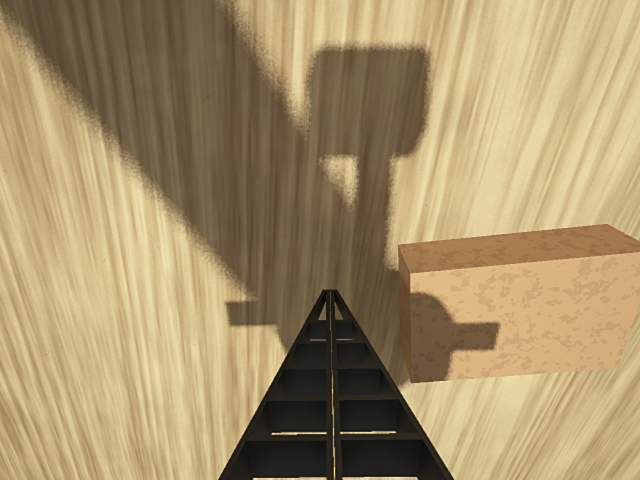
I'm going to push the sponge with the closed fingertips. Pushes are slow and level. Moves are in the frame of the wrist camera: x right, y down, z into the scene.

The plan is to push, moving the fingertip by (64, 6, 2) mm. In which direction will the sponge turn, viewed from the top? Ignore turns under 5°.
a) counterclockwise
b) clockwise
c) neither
c

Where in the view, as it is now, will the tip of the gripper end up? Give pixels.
(473, 307)

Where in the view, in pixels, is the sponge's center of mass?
(506, 305)

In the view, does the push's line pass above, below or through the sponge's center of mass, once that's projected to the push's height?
Through it
